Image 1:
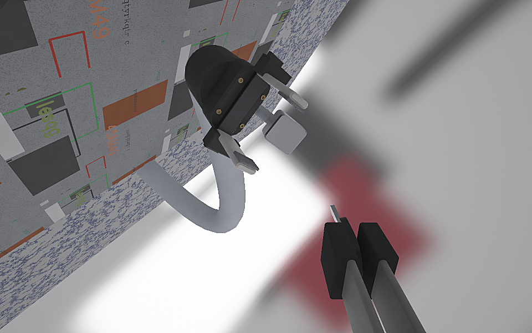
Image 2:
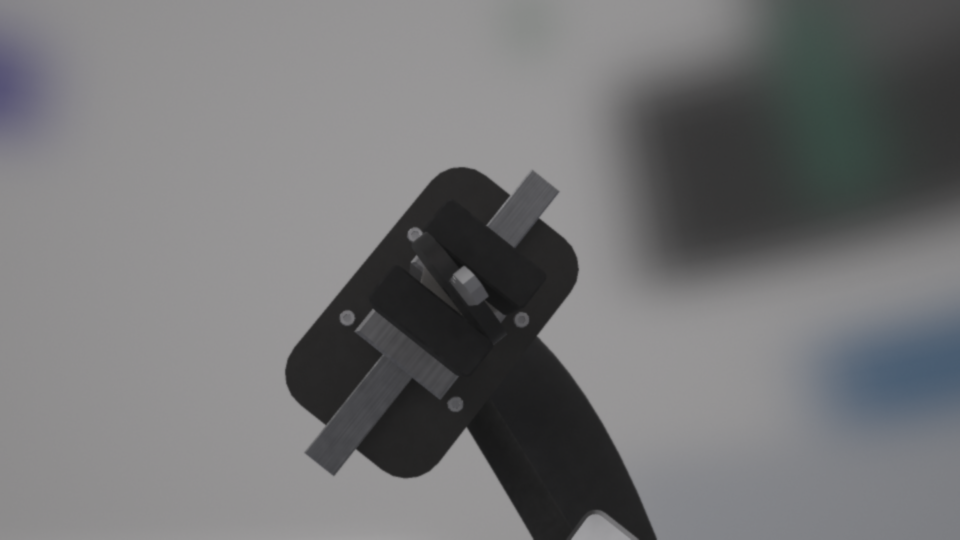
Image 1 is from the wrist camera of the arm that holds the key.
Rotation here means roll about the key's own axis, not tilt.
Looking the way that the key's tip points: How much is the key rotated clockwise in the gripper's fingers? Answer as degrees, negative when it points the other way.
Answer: -13
